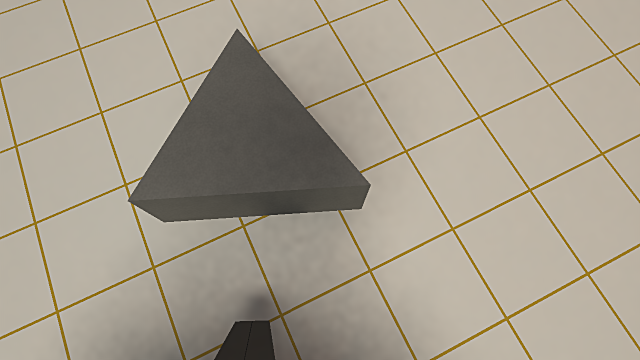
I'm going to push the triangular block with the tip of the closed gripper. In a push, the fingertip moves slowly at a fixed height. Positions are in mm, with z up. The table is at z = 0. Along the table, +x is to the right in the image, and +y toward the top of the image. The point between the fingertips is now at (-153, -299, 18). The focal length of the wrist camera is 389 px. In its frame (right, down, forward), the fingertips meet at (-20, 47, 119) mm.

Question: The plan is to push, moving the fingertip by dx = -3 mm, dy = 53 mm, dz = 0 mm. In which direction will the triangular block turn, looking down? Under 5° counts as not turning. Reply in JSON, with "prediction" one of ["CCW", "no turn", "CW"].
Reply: {"prediction": "no turn"}

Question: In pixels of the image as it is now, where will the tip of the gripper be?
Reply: (254, 171)

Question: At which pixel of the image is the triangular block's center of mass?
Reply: (252, 150)
